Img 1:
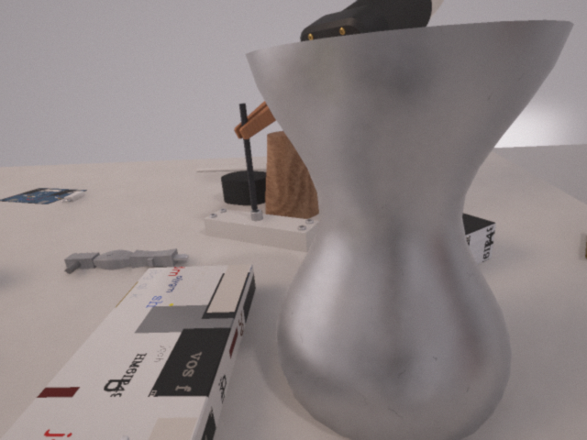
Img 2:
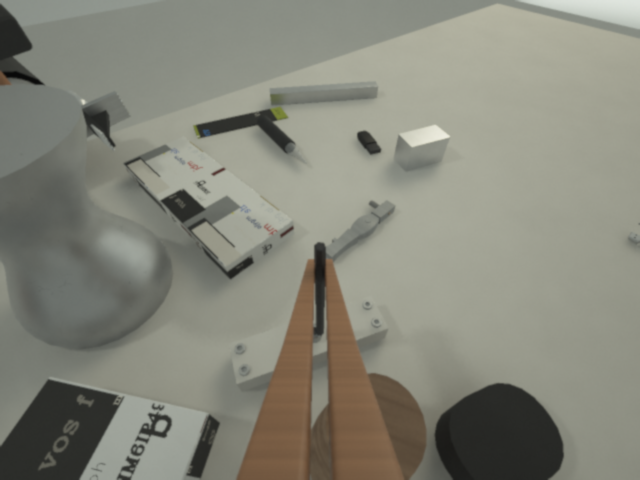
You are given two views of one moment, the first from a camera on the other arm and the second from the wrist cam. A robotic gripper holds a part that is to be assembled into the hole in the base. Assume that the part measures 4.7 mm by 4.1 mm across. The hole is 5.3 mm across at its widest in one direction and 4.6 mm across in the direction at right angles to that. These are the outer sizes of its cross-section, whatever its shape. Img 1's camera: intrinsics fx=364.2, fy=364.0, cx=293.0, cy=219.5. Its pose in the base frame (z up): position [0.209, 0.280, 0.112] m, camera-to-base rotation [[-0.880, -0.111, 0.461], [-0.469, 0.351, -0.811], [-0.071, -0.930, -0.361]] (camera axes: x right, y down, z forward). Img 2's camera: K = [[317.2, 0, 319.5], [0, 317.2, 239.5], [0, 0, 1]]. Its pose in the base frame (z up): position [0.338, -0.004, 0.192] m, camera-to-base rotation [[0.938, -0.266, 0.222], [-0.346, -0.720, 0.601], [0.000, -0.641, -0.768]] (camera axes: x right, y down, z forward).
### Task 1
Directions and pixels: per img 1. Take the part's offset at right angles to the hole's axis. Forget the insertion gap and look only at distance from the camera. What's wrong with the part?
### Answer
Too far from the camera.

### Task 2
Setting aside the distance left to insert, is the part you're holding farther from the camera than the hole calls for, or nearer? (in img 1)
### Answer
Farther

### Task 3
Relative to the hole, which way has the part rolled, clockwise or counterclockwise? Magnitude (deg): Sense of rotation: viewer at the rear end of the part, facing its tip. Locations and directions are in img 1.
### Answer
Unclear from this view: somewhere between 27° clockwise and 2° counterclockwise. I'd look again from closer, or from another side.

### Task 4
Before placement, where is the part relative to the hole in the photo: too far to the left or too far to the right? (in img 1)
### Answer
It's too far to the left.

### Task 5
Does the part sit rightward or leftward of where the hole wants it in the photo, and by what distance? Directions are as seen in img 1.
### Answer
Leftward, 1.1 mm
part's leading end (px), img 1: [254, 209]
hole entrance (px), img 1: [256, 210]
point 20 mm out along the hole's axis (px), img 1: [253, 185]
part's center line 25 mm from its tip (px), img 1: [251, 177]
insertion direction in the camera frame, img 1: [0.07, 0.93, 0.36]
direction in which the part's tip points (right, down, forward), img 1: [0.07, 0.93, 0.36]
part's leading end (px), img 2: [320, 332]
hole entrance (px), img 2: [313, 330]
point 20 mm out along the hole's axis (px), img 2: [313, 314]
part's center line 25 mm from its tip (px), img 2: [320, 311]
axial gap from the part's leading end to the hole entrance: 0.1 mm
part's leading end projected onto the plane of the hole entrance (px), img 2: [320, 332]
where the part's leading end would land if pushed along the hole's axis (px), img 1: [254, 209]
